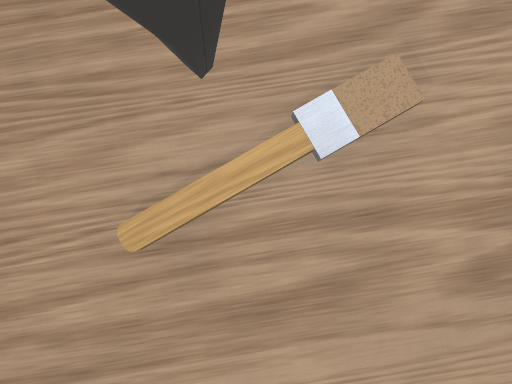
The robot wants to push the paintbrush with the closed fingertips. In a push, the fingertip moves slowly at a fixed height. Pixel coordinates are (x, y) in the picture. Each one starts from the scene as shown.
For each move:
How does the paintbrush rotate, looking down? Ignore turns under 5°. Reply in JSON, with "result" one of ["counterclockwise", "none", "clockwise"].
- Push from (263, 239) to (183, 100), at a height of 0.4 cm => {"result": "clockwise"}
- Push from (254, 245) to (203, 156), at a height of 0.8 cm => {"result": "clockwise"}
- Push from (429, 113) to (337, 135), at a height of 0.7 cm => {"result": "counterclockwise"}
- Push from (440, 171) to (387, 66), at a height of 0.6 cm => {"result": "counterclockwise"}
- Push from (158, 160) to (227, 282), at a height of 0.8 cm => {"result": "counterclockwise"}
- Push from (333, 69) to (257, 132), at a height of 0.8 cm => {"result": "none"}
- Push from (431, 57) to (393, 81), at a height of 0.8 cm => {"result": "none"}
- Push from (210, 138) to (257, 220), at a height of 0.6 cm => {"result": "counterclockwise"}
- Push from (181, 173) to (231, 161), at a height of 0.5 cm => {"result": "none"}
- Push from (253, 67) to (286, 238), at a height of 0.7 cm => {"result": "counterclockwise"}
